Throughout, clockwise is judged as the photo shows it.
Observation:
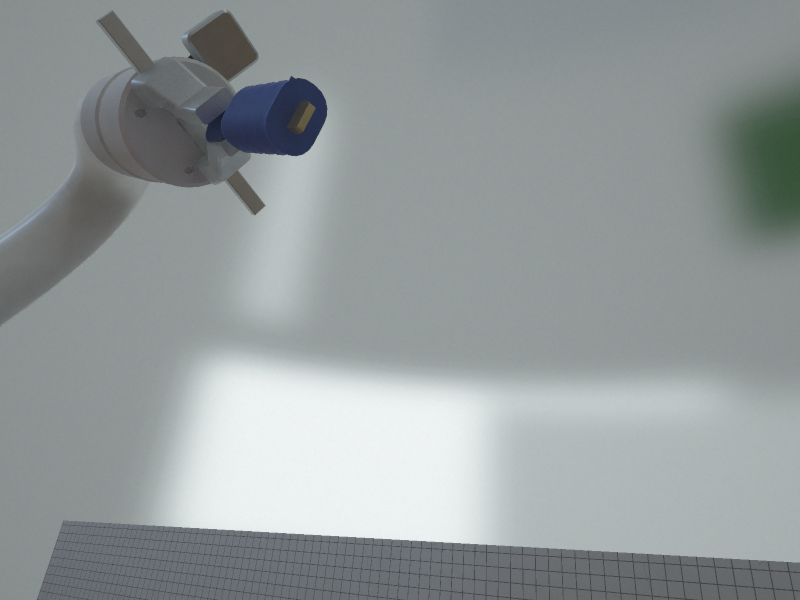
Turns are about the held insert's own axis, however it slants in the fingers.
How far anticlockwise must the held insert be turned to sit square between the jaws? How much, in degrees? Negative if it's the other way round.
-20.6
